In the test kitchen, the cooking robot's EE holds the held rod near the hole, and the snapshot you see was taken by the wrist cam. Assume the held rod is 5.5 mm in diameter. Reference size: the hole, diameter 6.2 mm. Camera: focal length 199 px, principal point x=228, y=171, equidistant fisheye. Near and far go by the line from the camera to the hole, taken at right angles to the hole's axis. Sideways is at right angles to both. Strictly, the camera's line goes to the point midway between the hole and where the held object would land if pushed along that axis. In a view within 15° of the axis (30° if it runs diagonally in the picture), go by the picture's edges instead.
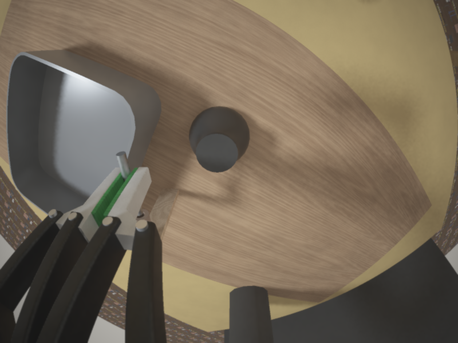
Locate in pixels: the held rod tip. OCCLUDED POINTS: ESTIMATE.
x=139, y=212
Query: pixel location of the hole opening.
x=140, y=214
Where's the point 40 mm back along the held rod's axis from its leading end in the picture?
x=121, y=155
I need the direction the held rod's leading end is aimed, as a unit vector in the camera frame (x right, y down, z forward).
[0.00, 0.85, 0.52]
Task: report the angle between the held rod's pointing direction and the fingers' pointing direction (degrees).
90.6°
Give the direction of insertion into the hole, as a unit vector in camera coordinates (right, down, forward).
[0.00, 0.88, 0.47]
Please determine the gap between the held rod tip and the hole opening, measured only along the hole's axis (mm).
2.4 mm
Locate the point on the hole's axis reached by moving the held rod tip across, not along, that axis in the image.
x=139, y=211
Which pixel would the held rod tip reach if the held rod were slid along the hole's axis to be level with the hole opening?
x=140, y=215
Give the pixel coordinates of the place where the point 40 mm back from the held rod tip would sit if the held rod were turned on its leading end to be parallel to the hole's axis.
x=122, y=153
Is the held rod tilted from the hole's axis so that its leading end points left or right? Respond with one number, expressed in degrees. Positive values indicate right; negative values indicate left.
1.5
